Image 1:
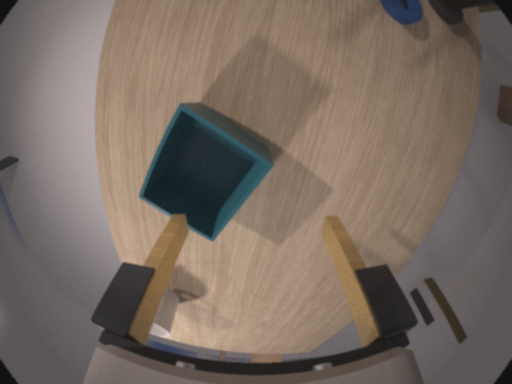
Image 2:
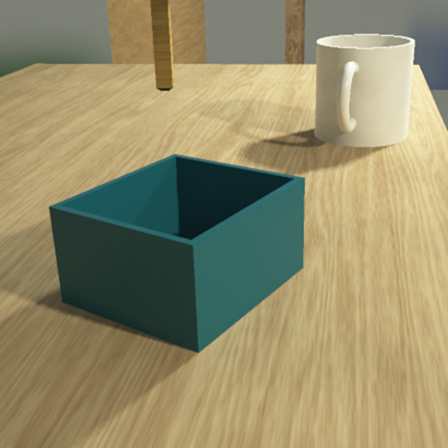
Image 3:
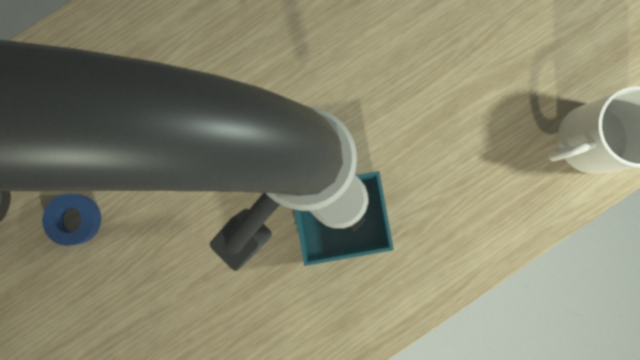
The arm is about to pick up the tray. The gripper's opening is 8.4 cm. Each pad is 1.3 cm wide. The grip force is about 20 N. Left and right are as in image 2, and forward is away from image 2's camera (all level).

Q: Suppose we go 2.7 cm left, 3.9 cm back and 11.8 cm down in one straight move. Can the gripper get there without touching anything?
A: No
